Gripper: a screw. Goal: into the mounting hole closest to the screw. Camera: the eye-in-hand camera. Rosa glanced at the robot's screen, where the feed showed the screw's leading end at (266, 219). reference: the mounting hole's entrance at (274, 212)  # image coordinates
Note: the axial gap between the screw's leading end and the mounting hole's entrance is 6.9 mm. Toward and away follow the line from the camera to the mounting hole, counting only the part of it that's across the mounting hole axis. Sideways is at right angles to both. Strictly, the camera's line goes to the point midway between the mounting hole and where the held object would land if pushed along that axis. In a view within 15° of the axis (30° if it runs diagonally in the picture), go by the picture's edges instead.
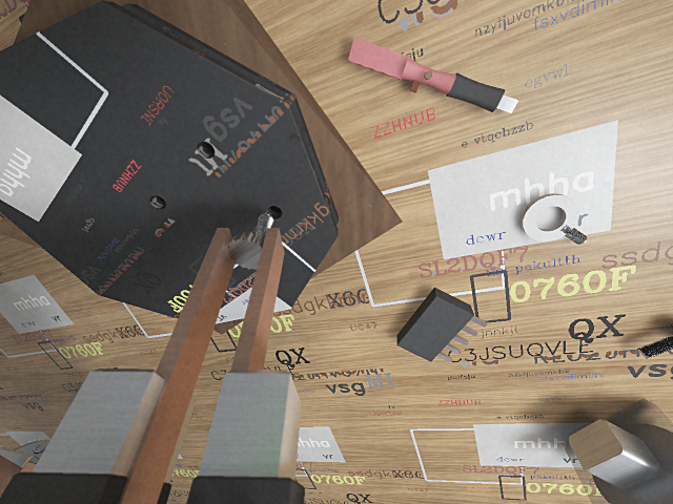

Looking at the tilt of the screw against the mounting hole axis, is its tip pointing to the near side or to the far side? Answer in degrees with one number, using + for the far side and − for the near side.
-6

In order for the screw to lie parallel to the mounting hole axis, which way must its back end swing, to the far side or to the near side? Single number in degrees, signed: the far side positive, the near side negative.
-6
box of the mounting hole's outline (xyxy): [267, 205, 282, 218]
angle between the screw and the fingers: 9°
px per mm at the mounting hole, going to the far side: 2.0
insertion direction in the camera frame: [0.02, -0.62, 0.79]
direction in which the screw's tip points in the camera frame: [0.12, -0.66, 0.74]
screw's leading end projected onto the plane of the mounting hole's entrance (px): (269, 210)
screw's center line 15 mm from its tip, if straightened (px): (257, 241)
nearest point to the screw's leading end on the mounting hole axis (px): (271, 221)
